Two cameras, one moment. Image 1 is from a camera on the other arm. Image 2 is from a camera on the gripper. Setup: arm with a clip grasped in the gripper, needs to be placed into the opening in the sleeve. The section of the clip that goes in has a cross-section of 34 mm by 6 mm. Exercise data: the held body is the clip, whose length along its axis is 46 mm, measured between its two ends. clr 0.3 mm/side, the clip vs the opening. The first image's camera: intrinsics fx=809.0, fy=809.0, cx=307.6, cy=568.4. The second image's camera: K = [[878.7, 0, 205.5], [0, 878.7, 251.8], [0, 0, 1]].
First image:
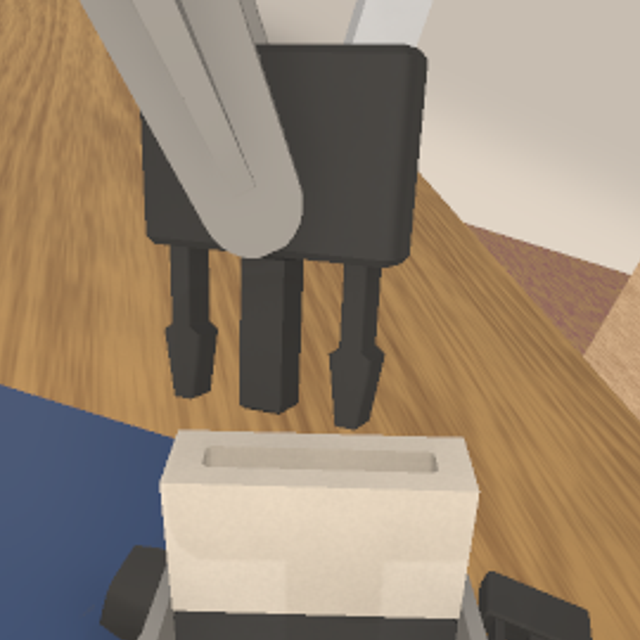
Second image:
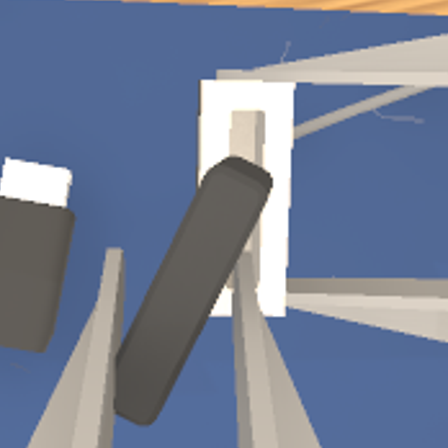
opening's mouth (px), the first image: [320, 459]
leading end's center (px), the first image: [269, 407]
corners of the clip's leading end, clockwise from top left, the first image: [172, 395], [194, 387], [370, 419], [354, 430]
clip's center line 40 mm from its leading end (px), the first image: [275, 101]
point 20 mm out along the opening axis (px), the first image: [323, 326]
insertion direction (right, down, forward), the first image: [-0.02, 0.81, 0.58]
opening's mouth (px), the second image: [245, 201]
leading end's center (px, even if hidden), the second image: [213, 246]
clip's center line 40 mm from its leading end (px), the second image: [185, 292]
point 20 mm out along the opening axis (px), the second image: [253, 217]
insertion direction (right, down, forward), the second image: [-0.03, -0.19, 0.98]
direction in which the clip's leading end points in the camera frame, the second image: [0.11, -0.17, 0.98]
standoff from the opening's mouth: 5.4 mm
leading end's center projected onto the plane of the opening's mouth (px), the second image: [212, 241]
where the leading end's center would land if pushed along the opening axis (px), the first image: [269, 439]

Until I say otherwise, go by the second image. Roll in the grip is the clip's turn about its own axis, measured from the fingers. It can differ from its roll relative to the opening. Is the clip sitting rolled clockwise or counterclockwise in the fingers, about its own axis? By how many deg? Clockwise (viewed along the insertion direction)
clockwise, 24.7°

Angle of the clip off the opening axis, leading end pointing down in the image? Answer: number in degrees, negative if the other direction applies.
1.5

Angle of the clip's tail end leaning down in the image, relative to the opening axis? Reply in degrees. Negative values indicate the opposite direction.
-1.5

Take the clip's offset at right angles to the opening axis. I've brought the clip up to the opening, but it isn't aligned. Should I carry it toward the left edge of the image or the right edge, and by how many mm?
The right edge, 6.1 mm

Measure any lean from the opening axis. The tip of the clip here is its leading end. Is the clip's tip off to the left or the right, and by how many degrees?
The right, 7.8°

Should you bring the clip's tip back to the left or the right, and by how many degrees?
The left, 7.8°

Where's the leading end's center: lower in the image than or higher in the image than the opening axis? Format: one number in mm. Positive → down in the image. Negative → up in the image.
7.7

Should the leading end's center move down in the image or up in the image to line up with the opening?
up

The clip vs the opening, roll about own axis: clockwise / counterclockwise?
clockwise

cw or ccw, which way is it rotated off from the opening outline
cw

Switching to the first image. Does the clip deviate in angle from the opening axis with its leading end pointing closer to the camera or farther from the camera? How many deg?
closer, 7.8°

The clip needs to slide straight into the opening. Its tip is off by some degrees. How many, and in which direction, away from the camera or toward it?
7.8 degrees, toward the camera.

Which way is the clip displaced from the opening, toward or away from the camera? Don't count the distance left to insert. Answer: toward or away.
away
